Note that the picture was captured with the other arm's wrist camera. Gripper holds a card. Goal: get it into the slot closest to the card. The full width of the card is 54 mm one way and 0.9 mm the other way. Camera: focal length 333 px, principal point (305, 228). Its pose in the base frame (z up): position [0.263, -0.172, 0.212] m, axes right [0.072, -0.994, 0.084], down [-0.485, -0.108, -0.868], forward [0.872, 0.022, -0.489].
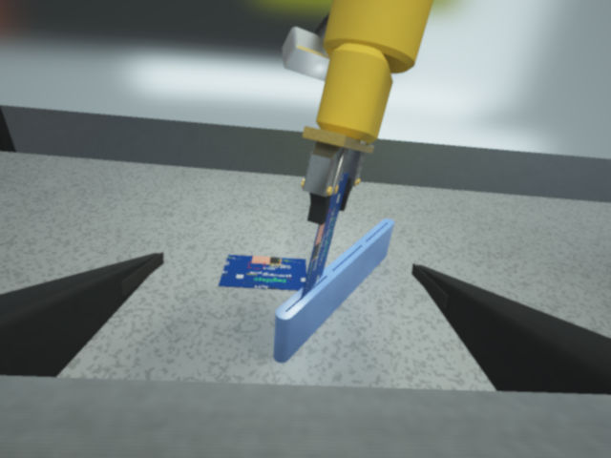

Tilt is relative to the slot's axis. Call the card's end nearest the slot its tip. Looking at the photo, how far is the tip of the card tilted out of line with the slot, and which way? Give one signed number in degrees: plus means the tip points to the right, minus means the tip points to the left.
-6.9°
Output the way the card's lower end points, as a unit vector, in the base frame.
[-0.25, 0.12, -0.96]
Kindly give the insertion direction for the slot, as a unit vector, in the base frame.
[0.00, 0.00, -1.00]
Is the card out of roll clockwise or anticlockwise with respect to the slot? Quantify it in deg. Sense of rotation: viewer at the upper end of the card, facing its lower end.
anticlockwise, 14.5°
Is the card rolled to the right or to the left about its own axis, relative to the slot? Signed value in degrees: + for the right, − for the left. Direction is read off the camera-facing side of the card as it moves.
14.5
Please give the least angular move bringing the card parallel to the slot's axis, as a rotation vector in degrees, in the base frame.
[-7, -14, 0]
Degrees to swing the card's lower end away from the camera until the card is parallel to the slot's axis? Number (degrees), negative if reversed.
14.5
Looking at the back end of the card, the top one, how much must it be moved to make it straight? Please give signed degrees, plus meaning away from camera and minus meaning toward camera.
-14.5°
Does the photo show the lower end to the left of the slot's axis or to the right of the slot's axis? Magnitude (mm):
right, 2.8 mm
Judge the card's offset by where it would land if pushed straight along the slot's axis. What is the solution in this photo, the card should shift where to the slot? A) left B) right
A
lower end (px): (312, 286)
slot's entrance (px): (308, 292)
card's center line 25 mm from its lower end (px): (320, 255)
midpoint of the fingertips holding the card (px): (328, 214)
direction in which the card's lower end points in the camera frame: [-0.22, 0.94, 0.26]
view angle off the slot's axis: 50.0°
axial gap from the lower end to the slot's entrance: 7.4 mm
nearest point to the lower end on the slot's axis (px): (308, 284)
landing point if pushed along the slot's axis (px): (311, 294)
